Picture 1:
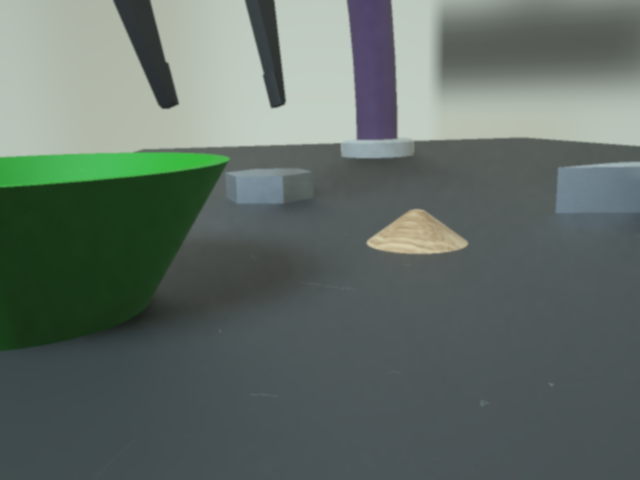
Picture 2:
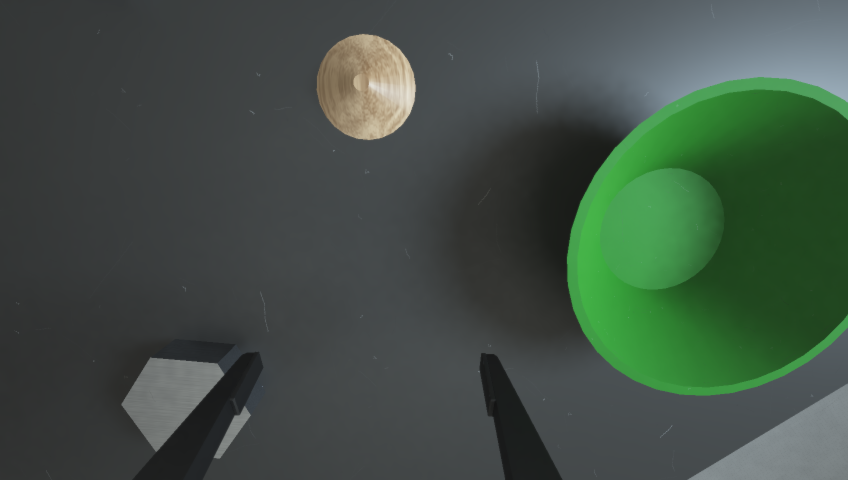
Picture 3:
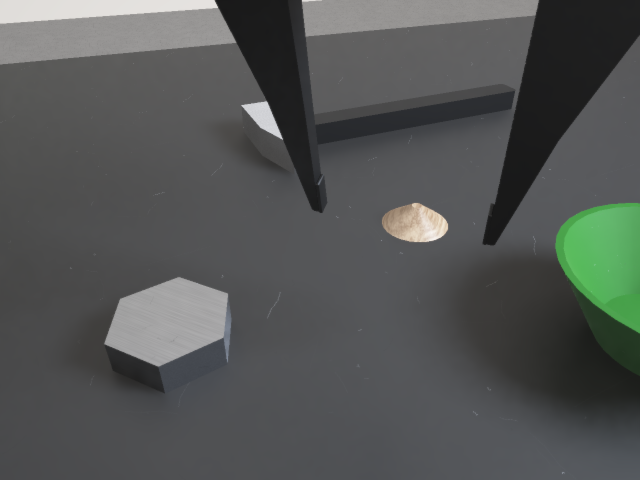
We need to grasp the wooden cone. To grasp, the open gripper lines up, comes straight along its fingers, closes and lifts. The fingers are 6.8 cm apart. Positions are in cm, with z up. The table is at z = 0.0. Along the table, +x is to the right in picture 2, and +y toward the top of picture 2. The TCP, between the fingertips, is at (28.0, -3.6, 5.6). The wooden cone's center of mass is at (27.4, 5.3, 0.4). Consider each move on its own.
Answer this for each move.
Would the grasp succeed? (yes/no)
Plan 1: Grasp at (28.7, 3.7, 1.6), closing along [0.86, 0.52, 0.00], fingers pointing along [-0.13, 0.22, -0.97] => no
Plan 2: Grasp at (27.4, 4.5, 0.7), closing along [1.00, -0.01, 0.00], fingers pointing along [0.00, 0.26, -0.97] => no
